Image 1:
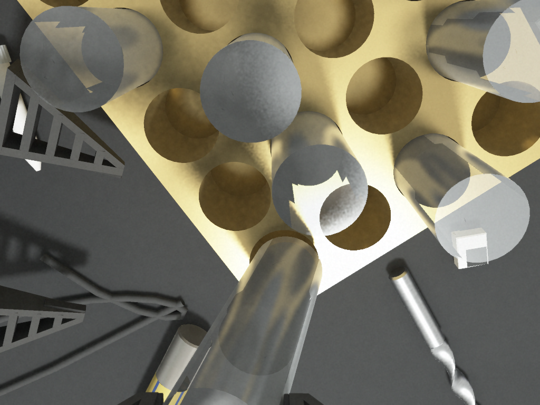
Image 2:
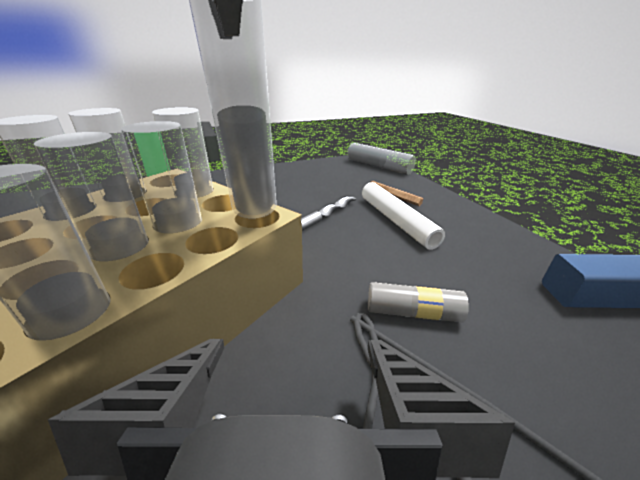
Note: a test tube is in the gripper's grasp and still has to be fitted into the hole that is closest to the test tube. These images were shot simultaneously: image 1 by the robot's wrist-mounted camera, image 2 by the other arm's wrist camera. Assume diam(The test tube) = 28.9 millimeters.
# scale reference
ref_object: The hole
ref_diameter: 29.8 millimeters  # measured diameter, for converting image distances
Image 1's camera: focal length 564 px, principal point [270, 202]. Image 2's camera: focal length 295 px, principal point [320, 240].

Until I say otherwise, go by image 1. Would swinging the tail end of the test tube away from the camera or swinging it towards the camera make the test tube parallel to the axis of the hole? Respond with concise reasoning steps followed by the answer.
Tip at [287, 268]
50 mm back along its center line: [262, 326]
If it were straight, that would be at [292, 333]
The difference has a component of 6.9 px towards the camera
At about 2.67 px/mm, that's 6.9 / 2.67 = 2.6 mm
Its tail end leans asin(2.6 / 50) = 3° that way, so its tip points away from the camera
=> away
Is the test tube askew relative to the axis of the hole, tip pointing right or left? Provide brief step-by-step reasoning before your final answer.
Tip at [287, 268]
50 mm back along its center line: [262, 326]
If it were straight, that would be at [292, 333]
The difference has a component of 29.7 px left
At about 3.04 px/mm, that's 29.7 / 3.04 = 9.8 mm
Its tail end leans asin(9.8 / 50) = 11° that way, so its tip points right
=> right
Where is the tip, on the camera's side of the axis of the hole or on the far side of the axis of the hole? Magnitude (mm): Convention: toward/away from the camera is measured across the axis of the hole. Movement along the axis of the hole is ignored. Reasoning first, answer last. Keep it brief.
Image 1: tip at [287, 268], hole at [284, 262]
Image 2: tip at [254, 205], hole at [257, 217]
Let g be the gap along the axis, d the offset away from image 1's camera, and s the offset to the right in image 1
s ≈ 1.4 mm
In image 1 it looks 2.6 mm out along the axis: 0.41 g + 0.91 d - 0.01 s = 2.6
In image 2 it looks 7.7 mm out along the axis: 0.89 g + 0.08 d + 0.46 s = 7.7
Solving: g = 8.0 mm, d = -0.7 mm
=> 0.7 mm to the camera's side
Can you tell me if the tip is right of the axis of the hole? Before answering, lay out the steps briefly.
Tip at [287, 268], hole at [284, 262]
Gap along the axis ≈ 8.1 mm
Pushed straight in, it lands at [287, 260]
Its miss has a component of 3.2 px right
Scale that way ≈ 2.35 px/mm
Offset = 3.2 / 2.35 = 1.4 mm
=> yes
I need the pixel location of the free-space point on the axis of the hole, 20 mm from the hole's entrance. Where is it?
[285, 283]
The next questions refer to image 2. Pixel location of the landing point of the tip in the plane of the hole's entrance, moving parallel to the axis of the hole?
[255, 216]
